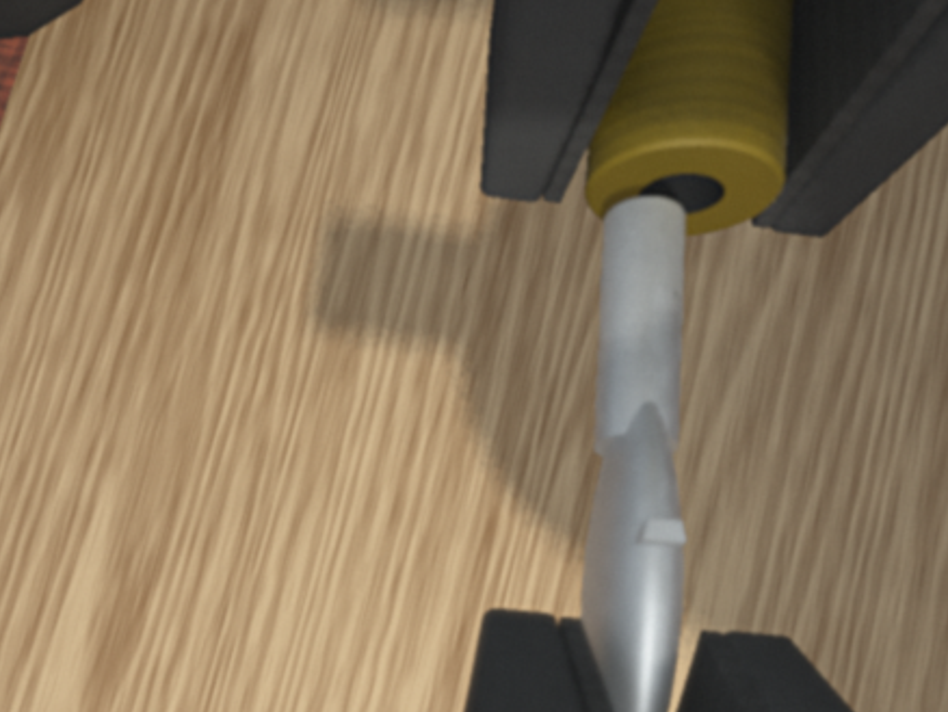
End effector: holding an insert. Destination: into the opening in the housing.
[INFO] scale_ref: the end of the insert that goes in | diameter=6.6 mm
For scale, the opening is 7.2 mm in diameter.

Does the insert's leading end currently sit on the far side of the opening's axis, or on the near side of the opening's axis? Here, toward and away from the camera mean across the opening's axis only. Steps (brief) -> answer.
Leading end at (644, 217), opening at (681, 194)
Gap along the axis ≈ 3.6 mm
Pushed straight in, it lands at (646, 176)
Its miss has a component of 20.1 px to the near side
Scale that way ≈ 5.99 px/mm
Offset = 20.1 / 5.99 = 3.4 mm
=> Near side
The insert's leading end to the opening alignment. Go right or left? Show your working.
Leading end at (644, 217), opening at (681, 194)
Gap along the axis ≈ 3.6 mm
Pushed straight in, it lands at (646, 176)
Its miss has a component of 35.9 px left
Scale that way ≈ 12.27 px/mm
Offset = 35.9 / 12.27 = 2.9 mm
=> Right
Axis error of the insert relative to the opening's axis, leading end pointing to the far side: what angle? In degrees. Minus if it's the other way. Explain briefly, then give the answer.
If it were straight, the insert would be seen about 63° from end-on
It's seen about 60° from end-on
Its tail end leans 63 - 60 = 3° to the near side, so its leading end points to the far side
=> +3
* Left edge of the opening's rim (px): (638, 197)
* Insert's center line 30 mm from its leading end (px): (631, 562)
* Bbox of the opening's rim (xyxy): [638, 173, 725, 215]
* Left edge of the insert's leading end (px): (603, 220)
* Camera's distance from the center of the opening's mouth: 11.2 cm
